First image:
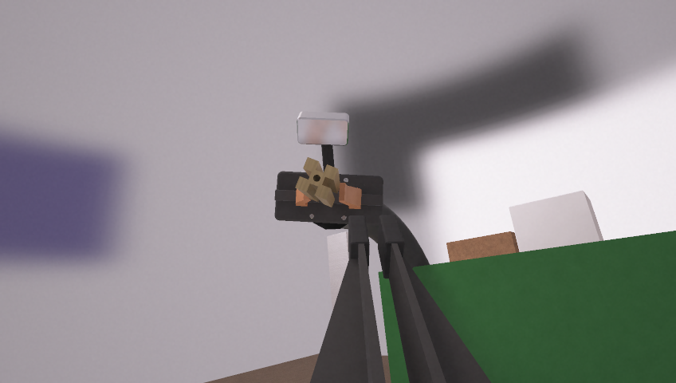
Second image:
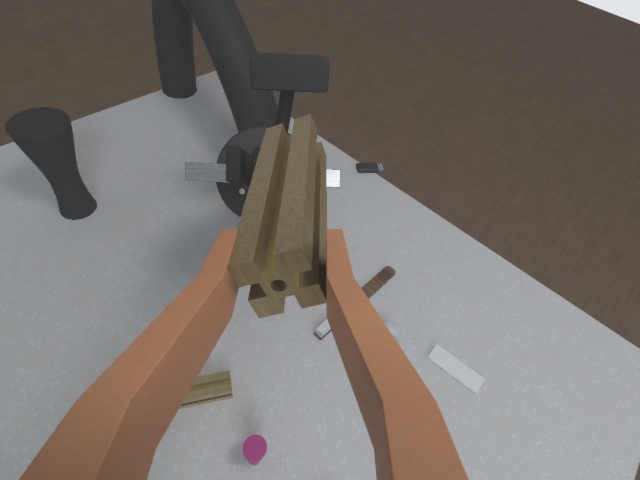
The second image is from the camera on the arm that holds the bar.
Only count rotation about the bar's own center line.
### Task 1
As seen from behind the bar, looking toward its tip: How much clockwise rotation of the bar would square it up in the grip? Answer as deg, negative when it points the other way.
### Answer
18
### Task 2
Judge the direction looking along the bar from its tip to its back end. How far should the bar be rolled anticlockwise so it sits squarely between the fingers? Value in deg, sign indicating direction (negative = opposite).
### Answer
18
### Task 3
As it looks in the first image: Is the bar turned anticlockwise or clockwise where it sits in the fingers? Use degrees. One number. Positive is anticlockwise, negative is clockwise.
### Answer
-18
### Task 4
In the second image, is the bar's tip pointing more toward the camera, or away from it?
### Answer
away
